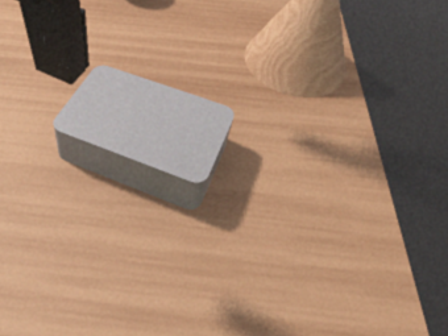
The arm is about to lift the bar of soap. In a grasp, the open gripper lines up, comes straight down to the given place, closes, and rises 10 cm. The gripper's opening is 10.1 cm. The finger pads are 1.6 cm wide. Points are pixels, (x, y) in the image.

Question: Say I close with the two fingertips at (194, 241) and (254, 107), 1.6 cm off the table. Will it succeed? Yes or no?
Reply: No
